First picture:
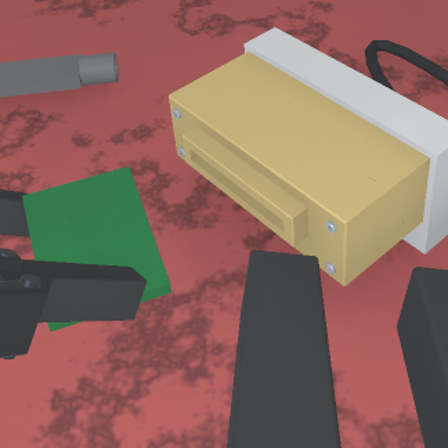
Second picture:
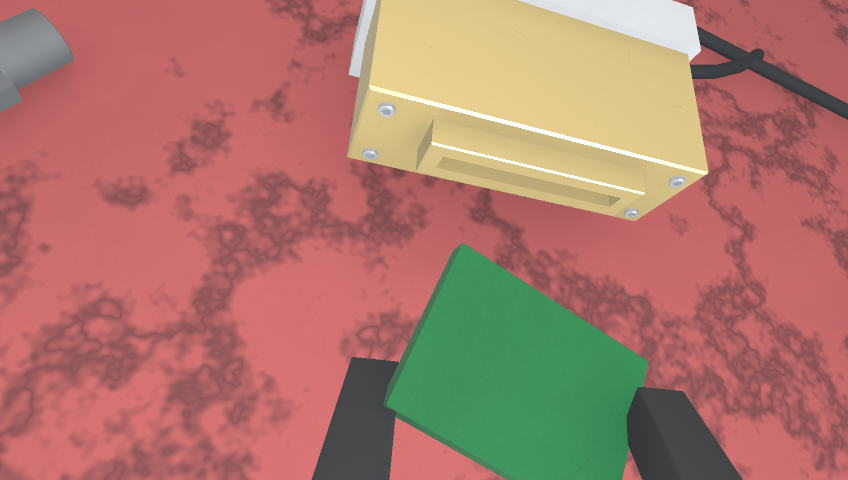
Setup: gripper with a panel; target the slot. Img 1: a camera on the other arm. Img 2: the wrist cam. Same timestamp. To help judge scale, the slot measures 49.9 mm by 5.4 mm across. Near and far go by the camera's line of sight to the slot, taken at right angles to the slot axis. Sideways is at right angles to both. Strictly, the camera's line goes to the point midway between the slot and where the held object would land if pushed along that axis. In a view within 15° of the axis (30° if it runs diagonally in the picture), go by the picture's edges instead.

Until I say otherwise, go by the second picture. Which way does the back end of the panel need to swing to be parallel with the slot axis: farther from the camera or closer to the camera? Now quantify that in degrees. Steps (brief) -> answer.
If it were straight, the panel would be seen about 72° from end-on
It's seen about 62° from end-on
Its back end leans 72 - 62 = 10° closer to the camera, so its leading end points farther from the camera
=> Farther, 10°
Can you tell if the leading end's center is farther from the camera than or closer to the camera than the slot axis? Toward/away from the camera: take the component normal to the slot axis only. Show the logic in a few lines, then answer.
The second picture: leading end at [552, 306], slot at [531, 183]
The first picture: leading end at [149, 225], slot at [234, 188]
Let g be the gap along the axis, d the offset away from the second picture's camera, and s the offset to the right in the second picture
s ≈ 4.3 mm
In the second picture it looks 26.6 mm out along the axis: 0.86 g + 0.52 d - 0.01 s = 26.6
In the first picture it looks -5.2 mm across the axis (down is positive): 0.92 d + 0.39 s = -5.2
Solving: g = 35.5 mm, d = -7.5 mm
=> Closer
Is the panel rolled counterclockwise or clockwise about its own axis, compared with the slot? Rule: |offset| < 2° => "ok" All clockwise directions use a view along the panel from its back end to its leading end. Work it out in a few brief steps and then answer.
Across its leading end, its midline runs from [458, 245] to [640, 362]
Matched to the slot, that would run from [453, 250] to [648, 360]
So it's rolled about 6° clockwise
=> Clockwise
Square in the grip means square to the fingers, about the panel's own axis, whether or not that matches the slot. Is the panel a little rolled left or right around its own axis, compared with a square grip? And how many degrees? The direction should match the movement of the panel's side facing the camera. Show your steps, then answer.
Across its leading end, its midline runs from [458, 245] to [640, 362]
Square in the fingers, that would run from [447, 261] to [663, 353]
So it's rolled about 19° right
=> Right, 19°
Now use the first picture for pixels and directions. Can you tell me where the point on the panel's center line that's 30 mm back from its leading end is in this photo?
[55, 253]
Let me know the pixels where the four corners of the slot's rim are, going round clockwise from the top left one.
[189, 148], [283, 221], [284, 232], [191, 159]
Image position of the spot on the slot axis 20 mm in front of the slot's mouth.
[189, 218]
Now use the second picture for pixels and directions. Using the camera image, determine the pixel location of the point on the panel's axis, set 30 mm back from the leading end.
[507, 438]
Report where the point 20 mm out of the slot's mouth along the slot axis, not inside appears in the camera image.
[532, 254]
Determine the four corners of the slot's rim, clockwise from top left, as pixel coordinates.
[442, 156], [621, 198], [609, 207], [436, 167]
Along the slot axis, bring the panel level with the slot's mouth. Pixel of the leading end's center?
[548, 166]
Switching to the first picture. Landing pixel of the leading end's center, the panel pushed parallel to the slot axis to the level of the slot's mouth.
[233, 170]
